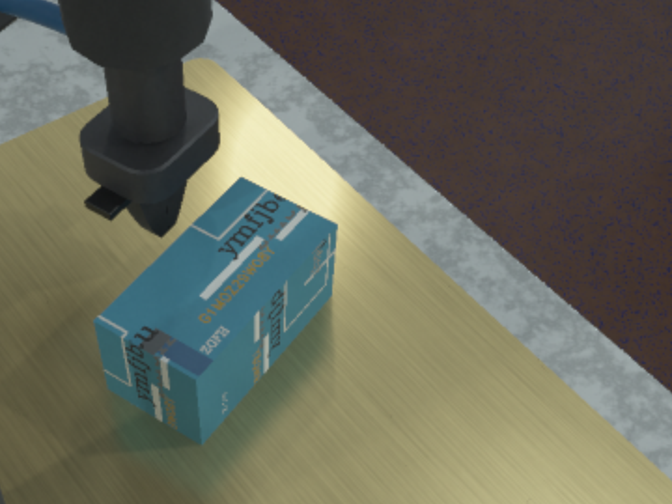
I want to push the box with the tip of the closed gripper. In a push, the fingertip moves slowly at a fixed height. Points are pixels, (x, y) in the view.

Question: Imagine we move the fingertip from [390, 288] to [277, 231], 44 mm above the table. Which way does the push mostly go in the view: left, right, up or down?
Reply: left

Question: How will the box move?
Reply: It slides, and turns counterclockwise by about 25° (seen from above).
